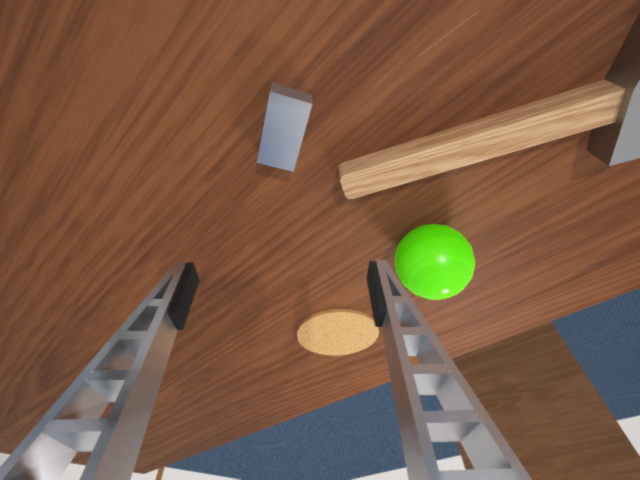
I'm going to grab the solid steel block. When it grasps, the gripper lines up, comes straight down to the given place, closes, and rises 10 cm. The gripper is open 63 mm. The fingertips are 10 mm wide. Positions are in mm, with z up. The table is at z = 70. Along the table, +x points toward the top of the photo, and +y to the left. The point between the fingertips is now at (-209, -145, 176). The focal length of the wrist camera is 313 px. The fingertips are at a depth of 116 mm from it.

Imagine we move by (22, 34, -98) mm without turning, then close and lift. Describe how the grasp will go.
A finger hits the solid steel block on the way in.

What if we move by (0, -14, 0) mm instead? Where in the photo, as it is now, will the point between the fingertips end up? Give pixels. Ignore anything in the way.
(320, 269)

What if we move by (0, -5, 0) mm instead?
(295, 269)
